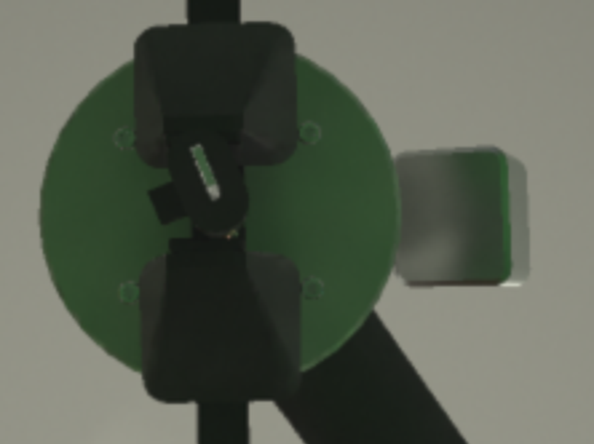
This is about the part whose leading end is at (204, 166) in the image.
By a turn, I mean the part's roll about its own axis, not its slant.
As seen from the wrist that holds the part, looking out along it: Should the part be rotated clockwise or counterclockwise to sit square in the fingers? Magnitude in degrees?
Counterclockwise, 20.7°
